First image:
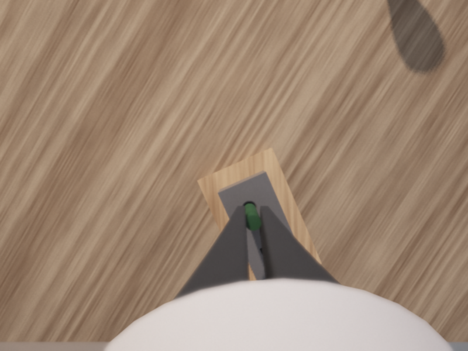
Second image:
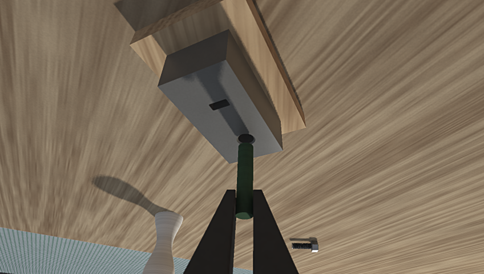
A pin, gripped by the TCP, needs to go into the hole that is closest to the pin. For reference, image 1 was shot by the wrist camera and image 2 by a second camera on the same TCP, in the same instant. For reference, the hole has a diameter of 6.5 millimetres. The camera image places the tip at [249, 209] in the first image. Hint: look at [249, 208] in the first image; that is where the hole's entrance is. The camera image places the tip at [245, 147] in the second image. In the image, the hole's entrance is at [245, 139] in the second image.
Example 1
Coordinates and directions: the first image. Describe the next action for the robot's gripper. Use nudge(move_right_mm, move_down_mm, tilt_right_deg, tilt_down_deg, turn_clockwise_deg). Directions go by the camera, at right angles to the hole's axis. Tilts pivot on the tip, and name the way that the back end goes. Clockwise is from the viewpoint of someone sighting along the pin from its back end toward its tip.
nudge(0.0, 0.1, 0, 0, 0)

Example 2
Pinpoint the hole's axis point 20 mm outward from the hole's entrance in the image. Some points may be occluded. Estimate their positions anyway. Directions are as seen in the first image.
[251, 216]

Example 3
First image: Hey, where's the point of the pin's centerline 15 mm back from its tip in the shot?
[251, 215]

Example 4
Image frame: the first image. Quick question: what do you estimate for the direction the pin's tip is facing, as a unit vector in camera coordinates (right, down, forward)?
[0.00, -0.07, 1.00]

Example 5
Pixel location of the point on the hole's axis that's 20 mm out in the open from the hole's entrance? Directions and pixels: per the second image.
[245, 182]

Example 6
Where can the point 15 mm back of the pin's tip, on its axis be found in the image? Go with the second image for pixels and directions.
[245, 179]

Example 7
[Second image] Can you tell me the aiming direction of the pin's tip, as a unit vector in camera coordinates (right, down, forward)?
[0.03, -0.79, 0.62]

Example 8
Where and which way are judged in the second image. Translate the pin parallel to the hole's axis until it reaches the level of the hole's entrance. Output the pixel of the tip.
[245, 139]

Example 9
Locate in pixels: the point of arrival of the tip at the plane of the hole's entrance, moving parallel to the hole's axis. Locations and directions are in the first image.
[249, 208]
